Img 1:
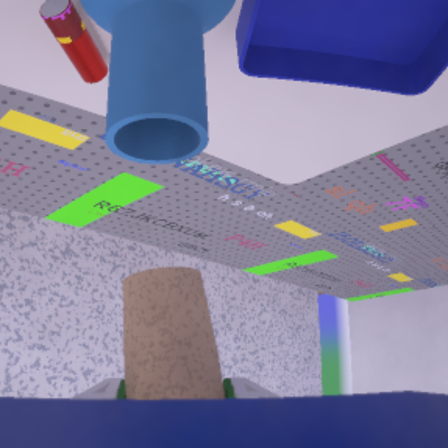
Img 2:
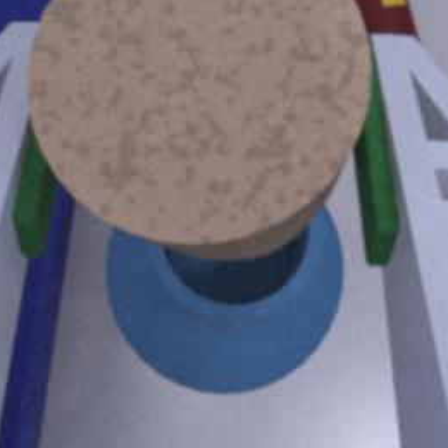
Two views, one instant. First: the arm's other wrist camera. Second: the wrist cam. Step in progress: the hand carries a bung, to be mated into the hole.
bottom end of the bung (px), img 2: [237, 172]
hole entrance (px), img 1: [157, 140]
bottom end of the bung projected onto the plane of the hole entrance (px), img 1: [161, 142]
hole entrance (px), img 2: [235, 227]
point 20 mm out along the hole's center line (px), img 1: [156, 208]
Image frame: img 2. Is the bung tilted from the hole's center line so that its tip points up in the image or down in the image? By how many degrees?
up, 1°
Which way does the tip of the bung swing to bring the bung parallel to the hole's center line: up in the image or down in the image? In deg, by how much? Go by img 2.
down, 1°
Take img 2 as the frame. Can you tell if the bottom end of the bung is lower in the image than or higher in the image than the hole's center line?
higher
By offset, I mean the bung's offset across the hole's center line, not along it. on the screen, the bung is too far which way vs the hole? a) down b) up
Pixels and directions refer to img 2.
b
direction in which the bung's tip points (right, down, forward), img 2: [0.07, 0.34, 0.94]
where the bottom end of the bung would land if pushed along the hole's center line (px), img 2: [227, 220]
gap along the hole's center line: 38.2 mm
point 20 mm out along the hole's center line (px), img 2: [240, 207]
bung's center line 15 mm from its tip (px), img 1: [168, 338]
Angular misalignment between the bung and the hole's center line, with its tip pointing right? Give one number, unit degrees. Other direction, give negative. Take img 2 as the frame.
6
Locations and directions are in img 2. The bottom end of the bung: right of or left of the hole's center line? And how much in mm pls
left, 1.2 mm
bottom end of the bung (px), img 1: [161, 278]
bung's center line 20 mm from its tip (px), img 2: [222, 133]
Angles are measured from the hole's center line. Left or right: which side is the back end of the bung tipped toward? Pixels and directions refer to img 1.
Right
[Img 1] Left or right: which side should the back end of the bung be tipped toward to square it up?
Left
